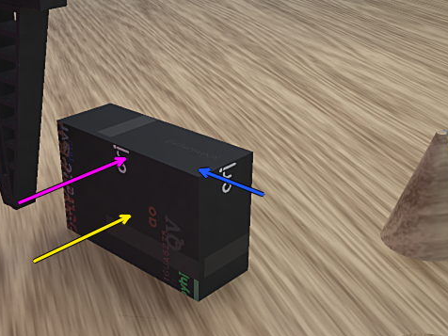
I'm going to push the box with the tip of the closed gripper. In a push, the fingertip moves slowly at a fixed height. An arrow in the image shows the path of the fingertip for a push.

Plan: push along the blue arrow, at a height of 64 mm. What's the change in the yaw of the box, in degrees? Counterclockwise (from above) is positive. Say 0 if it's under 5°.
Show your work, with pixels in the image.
The push goes from [262, 194] to [200, 170].
In the image, it goes mostly left.
The center of mass is at [150, 193]. Projected to the push's height, it's at [149, 150].
The push's line passes through the center of mass.
Pushing left, through the center of mass, slides it with almost no turn.
Answer: 0
